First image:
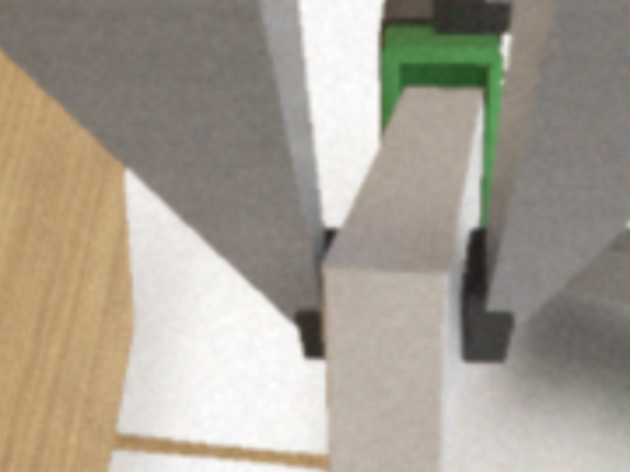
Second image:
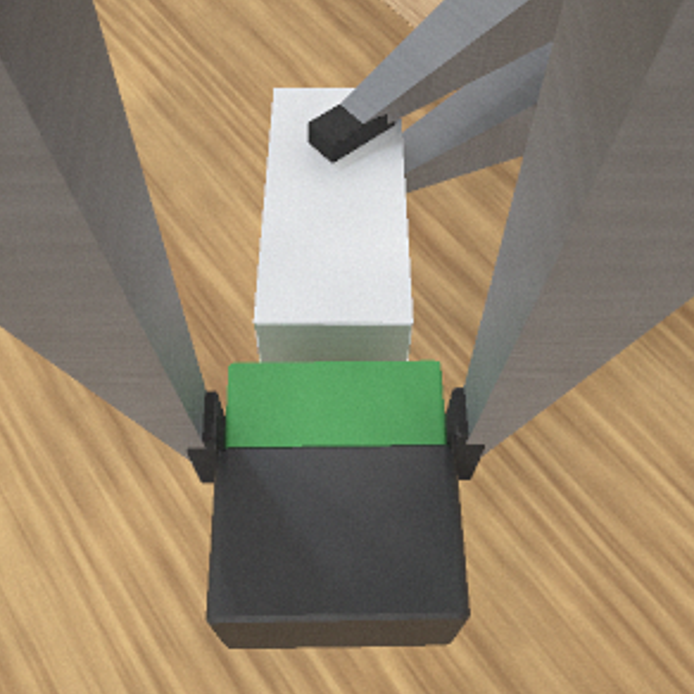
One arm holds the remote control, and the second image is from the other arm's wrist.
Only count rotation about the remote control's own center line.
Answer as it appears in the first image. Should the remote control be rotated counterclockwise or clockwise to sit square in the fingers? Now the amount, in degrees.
Counterclockwise, 0.1°
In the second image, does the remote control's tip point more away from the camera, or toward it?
Toward
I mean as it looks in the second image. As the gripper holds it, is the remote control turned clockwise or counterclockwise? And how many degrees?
Counterclockwise, 0.1°
